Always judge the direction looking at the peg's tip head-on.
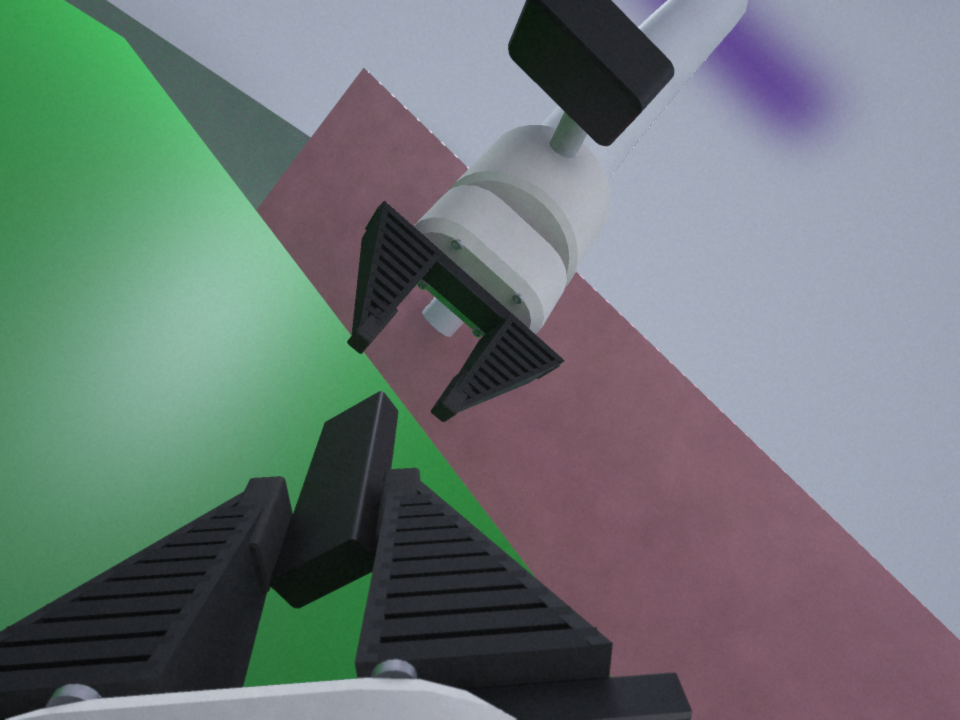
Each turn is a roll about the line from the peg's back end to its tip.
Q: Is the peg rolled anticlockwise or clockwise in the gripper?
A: clockwise
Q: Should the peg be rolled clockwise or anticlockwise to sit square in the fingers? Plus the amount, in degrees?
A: anticlockwise, 29°
